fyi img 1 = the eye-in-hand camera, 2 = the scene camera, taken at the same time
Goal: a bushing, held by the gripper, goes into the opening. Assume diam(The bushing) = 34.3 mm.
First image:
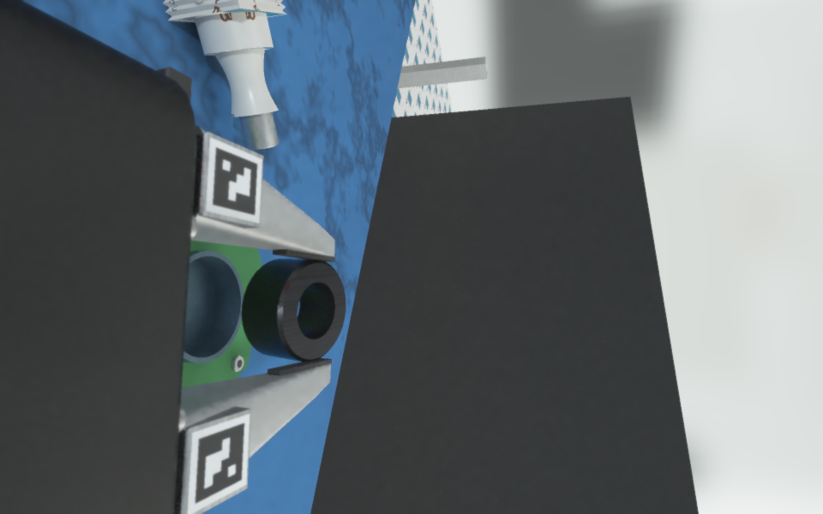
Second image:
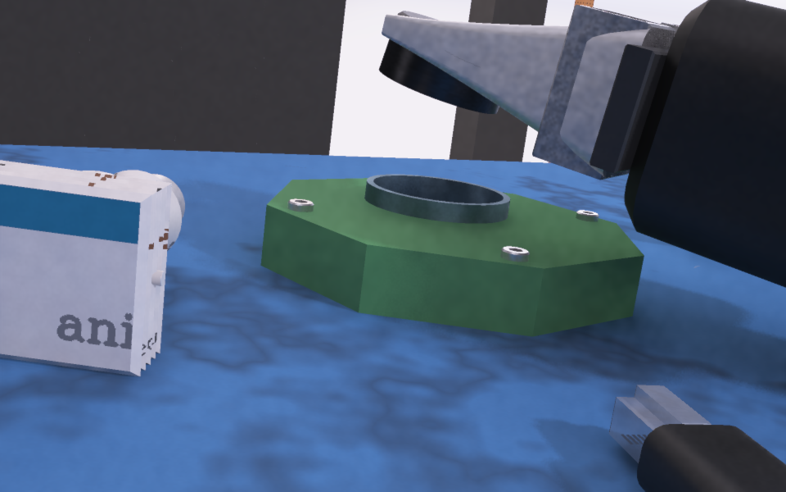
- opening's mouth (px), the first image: (208, 306)
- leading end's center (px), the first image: (280, 306)
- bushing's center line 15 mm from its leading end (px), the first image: (313, 310)
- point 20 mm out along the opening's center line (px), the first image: (257, 307)
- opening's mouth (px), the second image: (438, 188)
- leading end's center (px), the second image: (438, 90)
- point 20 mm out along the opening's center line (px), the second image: (448, 116)
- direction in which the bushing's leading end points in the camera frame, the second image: [-0.33, 0.89, 0.30]
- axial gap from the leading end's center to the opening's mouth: 26.5 mm
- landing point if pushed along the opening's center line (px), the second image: (425, 186)
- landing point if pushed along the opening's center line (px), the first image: (216, 304)

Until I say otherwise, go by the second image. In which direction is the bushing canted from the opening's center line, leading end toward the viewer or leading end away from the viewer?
away

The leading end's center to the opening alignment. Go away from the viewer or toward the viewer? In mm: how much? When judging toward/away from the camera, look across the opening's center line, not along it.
toward, 1.6 mm

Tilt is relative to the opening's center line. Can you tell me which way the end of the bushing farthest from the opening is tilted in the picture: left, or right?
Right

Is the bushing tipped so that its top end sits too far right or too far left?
right

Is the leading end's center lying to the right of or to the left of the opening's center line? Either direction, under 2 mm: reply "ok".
left

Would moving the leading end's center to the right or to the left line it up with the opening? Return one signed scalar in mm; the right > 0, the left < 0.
+3.7
